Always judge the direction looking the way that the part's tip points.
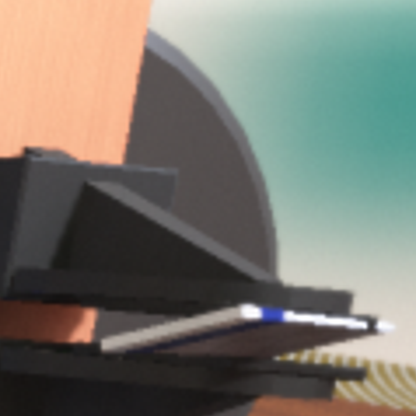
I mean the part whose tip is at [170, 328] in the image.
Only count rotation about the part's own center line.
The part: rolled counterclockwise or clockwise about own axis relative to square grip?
Clockwise
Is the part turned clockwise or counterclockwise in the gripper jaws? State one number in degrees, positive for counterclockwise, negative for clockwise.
-18
